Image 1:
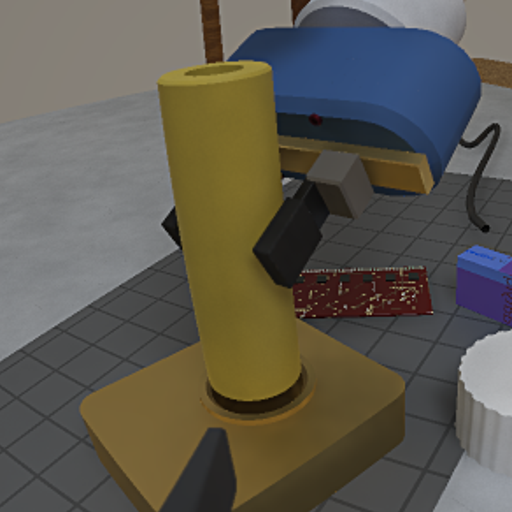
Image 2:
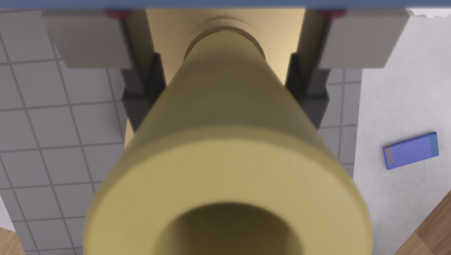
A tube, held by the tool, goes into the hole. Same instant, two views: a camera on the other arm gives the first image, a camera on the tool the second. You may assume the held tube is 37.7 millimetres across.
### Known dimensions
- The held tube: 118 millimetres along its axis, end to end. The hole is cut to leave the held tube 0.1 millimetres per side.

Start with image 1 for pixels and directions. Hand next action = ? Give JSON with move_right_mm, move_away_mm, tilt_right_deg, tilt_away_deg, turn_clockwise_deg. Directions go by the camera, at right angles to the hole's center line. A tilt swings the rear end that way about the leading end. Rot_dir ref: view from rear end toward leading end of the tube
{"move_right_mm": 0.0, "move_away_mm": 0.0, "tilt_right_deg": 0, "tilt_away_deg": 0, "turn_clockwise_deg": 0}
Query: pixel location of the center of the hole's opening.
(256, 380)
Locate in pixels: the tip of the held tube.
(254, 370)
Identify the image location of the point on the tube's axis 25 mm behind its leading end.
(246, 318)
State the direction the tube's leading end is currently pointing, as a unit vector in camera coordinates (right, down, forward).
[0.05, 0.92, 0.39]
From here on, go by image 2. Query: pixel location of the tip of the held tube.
(224, 72)
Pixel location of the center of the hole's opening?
(224, 69)
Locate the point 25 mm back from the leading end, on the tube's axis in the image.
(225, 84)
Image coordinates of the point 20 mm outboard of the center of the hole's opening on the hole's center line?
(224, 78)
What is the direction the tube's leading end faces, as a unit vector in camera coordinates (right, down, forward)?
[-0.01, -0.38, 0.93]
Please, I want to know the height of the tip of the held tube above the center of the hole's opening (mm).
5
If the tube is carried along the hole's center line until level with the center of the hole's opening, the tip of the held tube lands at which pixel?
(224, 69)
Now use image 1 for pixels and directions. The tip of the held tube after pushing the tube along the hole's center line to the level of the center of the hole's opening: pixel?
(256, 380)
